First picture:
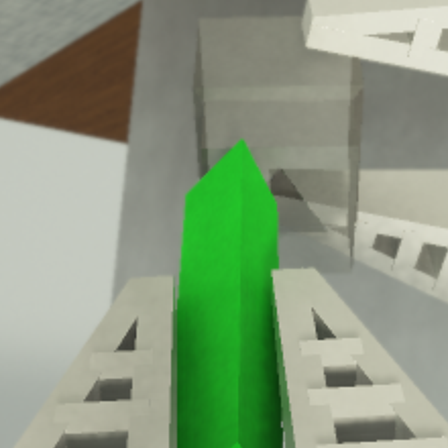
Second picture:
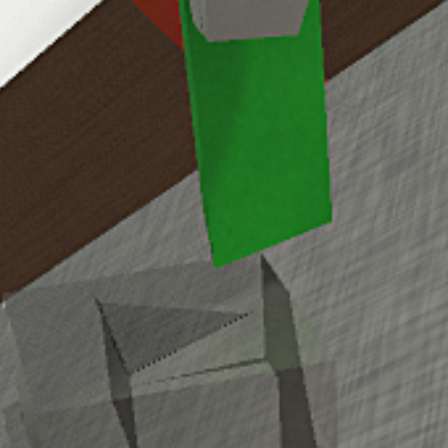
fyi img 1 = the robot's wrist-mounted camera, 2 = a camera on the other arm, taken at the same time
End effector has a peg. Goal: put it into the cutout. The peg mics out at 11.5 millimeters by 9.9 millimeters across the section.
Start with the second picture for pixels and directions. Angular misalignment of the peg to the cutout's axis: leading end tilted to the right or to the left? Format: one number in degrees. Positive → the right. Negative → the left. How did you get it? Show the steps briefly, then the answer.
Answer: Leading end at [249, 232]
10 mm back along its center line: [238, 110]
If it were straight, that would be at [243, 109]
The difference has a component of 5.7 px to the left
At about 13.3 px/mm, that's 5.7 / 13.3 = 0.4 mm
Its rear end leans asin(0.4 / 10) = 2° that way, so its leading end points to the right
So: 2
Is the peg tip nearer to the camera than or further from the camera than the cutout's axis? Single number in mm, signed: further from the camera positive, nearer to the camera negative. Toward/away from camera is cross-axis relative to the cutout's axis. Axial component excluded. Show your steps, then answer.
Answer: The second picture: leading end at [249, 232], cutout at [159, 324]
The first picture: leading end at [235, 179], cutout at [280, 214]
Let g be the gap along the axis, d the offset away from the second picture's camera, and s the offset to the right in the second picture
s ≈ 7.5 mm
In the second picture it looks 6.6 mm out along the axis: 0.89 g + 0.46 d - 0.02 s = 6.6
In the first picture it looks -5.4 mm across the axis (right is positive): -0.97 d + 0.23 s = -5.4
Solving: g = 3.8 mm, d = 7.3 mm
So: 7.3
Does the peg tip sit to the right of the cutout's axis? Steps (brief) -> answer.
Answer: Leading end at [249, 232], cutout at [159, 324]
Gap along the axis ≈ 3.8 mm
Pushed straight in, it lands at [252, 276]
Its miss has a component of 95.6 px to the right
Scale that way ≈ 12.77 px/mm
Offset = 95.6 / 12.77 = 7.5 mm
So: Yes
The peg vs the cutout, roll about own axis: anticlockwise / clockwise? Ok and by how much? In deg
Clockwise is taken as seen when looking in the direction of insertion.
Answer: Clockwise, 9°
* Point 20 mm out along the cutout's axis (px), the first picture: [283, 326]
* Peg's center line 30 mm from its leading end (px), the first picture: [230, 374]
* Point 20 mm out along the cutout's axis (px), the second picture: [135, 64]
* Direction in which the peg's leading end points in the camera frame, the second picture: [0.09, 0.84, 0.54]
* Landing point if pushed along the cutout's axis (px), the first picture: [235, 160]
